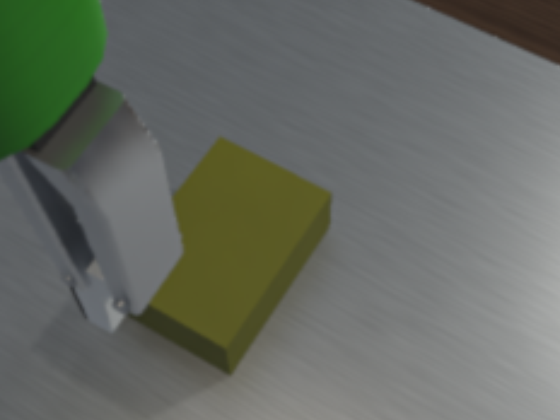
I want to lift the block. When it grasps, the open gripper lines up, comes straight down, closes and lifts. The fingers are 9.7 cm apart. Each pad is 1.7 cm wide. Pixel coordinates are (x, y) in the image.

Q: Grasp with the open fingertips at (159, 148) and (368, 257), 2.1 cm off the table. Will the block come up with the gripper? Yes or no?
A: Yes
